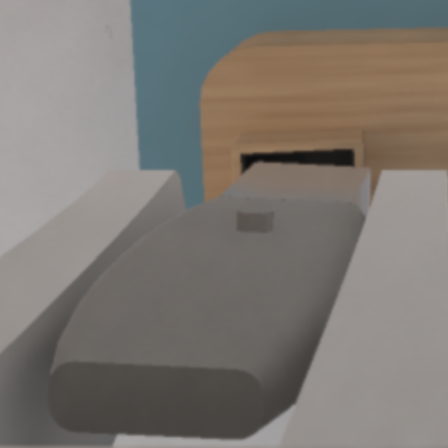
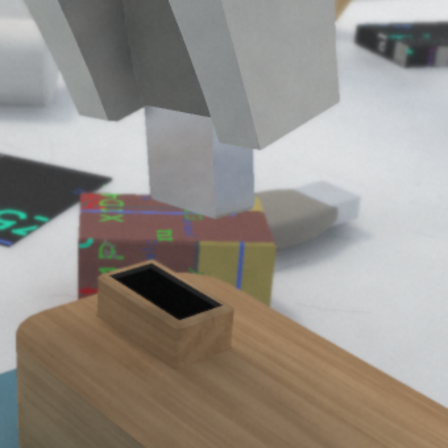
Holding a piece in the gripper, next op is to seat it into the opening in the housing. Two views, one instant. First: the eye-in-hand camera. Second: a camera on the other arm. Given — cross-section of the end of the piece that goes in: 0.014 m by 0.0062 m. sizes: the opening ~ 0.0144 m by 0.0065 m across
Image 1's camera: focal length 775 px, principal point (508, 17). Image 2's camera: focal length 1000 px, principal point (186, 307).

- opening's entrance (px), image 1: (298, 176)
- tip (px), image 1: (313, 188)
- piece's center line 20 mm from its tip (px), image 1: (262, 257)
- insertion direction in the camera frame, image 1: [-0.16, -0.11, 0.98]
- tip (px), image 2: (201, 204)
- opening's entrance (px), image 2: (164, 290)
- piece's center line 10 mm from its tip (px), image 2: (197, 126)
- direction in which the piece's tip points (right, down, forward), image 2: [0.05, 0.93, 0.36]
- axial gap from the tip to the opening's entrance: 0.0131 m
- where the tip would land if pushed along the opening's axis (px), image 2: (194, 294)
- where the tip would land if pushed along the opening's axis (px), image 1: (321, 157)
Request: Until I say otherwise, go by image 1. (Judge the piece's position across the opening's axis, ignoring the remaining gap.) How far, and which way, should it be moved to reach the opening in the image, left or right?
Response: 2.3 mm left
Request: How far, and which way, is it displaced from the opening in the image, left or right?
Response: 2.3 mm right
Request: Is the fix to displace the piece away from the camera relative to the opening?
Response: Yes
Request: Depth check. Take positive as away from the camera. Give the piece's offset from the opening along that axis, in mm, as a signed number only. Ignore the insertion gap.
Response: -3.4
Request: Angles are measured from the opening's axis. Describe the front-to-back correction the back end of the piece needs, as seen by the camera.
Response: Leaning toward the camera
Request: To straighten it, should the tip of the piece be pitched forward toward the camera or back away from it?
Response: The tip should be pitched back away from the camera.
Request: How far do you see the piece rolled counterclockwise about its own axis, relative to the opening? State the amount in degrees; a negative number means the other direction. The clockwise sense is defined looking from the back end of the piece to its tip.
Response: -3
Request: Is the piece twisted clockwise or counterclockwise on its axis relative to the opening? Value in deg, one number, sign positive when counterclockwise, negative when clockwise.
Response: -3
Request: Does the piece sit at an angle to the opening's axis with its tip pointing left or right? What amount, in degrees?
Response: 9 degrees right
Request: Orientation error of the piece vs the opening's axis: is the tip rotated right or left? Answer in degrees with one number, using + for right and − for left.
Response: 9
